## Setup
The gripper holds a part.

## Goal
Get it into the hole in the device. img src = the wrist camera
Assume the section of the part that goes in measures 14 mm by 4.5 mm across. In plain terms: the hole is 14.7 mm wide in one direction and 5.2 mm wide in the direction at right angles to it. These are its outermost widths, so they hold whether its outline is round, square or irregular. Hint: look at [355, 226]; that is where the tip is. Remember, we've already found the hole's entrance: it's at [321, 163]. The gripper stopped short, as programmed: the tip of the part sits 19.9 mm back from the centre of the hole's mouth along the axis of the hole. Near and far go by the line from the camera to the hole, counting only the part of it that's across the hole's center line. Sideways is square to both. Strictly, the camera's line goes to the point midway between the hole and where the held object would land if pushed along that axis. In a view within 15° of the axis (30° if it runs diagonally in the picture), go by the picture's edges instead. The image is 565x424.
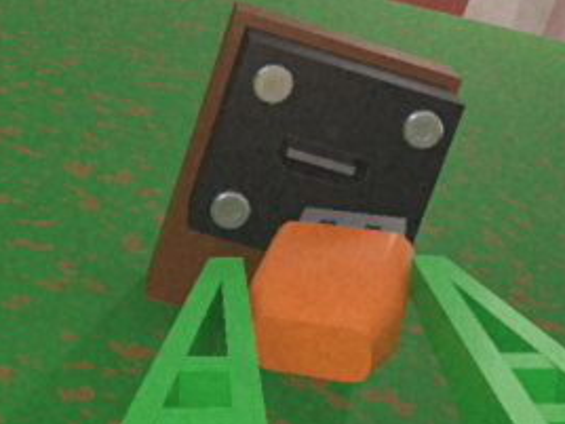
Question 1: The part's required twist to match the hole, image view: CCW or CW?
CW
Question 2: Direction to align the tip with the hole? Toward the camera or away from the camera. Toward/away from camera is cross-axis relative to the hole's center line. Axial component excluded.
toward
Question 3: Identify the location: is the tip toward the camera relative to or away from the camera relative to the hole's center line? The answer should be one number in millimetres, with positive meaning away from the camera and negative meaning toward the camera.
+3.4
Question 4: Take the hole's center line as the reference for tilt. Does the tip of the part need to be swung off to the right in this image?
No.
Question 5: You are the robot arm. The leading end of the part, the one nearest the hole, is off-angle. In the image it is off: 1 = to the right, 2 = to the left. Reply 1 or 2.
1
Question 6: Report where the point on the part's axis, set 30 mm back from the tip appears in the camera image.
[313, 339]
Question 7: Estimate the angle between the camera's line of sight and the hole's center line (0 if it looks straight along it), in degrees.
20°
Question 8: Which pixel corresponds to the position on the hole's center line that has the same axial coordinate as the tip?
[339, 208]
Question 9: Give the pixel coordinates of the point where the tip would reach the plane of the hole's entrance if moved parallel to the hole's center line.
[335, 179]
